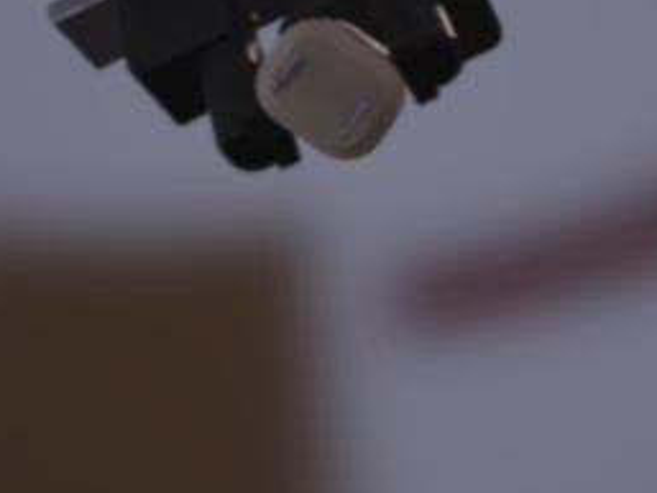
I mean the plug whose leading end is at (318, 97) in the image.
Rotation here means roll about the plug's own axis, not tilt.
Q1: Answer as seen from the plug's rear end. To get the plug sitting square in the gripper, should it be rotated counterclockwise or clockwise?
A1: counterclockwise
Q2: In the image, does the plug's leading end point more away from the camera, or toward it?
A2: toward
